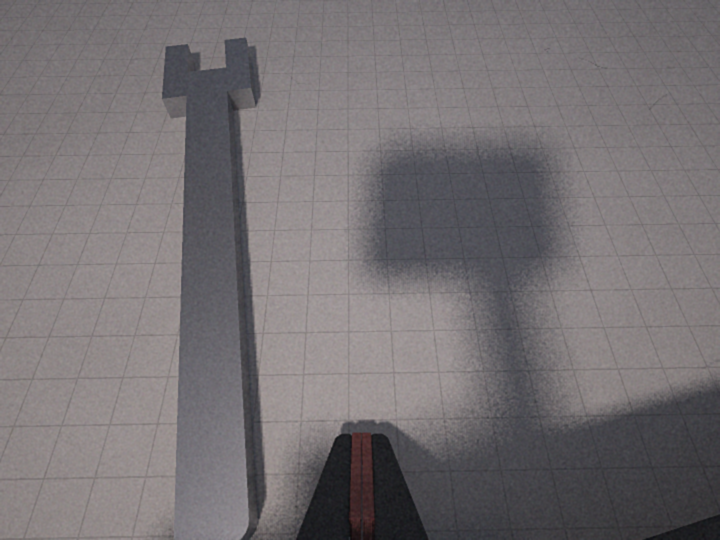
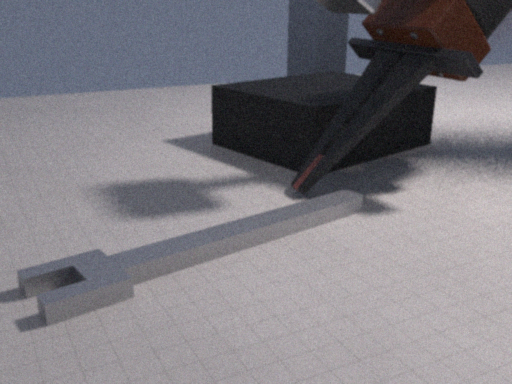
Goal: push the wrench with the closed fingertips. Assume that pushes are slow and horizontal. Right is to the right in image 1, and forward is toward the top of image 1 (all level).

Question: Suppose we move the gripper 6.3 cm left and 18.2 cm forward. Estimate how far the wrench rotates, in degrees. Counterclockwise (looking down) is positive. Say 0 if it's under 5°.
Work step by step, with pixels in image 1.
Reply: The push goes from (361, 441) to (230, 42).
In image 1, it goes mostly up.
The center of mass is at (212, 194).
The push's line passes right of the center of mass.
Pushing up, right of the center of mass, turns it counterclockwise.
Answer: 9
